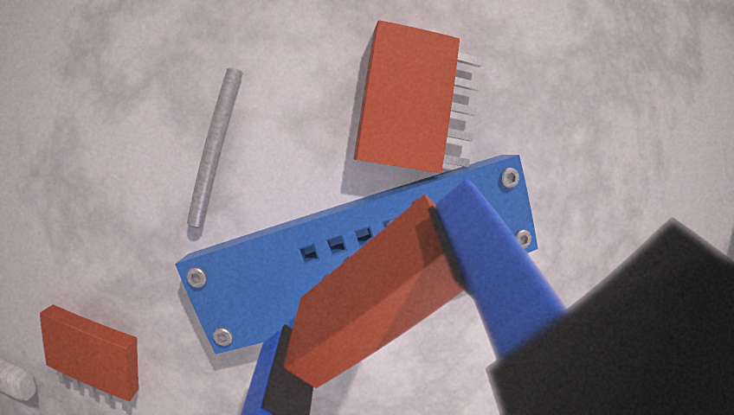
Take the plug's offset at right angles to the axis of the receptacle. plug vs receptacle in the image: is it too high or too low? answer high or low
low
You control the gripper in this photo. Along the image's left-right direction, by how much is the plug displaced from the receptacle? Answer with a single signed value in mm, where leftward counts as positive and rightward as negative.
-1.2 mm
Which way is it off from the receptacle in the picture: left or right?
Right
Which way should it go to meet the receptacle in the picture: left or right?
Left
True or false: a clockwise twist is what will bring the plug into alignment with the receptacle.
True
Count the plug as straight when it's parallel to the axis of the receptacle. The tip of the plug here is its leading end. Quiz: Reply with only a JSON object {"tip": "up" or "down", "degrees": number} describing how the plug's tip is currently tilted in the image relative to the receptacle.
{"tip": "up", "degrees": 15}
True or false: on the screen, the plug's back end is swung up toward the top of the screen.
False
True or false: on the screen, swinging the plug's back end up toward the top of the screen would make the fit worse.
False
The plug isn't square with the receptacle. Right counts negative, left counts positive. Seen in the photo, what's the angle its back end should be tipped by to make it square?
-6°
